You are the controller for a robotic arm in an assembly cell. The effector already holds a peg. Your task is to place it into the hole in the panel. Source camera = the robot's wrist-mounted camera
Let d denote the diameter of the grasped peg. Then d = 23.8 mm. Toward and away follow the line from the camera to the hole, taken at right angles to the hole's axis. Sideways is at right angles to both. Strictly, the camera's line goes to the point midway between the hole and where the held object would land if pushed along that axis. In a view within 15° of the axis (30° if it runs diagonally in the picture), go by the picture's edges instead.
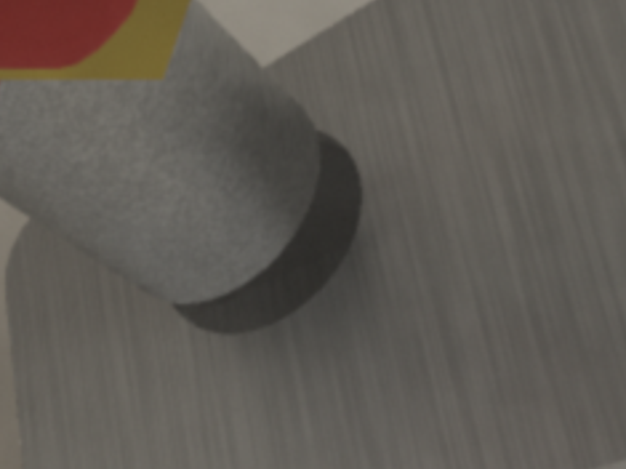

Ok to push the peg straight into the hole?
Yes. It's lined up and straight, so guide it straight in.
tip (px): (212, 197)
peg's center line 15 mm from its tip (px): (135, 135)
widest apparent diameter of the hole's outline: 235 px
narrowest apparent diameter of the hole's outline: 165 px
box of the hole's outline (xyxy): [161, 127, 361, 333]
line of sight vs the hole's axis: 38°
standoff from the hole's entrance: 9.2 mm
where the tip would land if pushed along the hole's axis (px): (253, 230)
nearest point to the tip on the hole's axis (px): (213, 198)
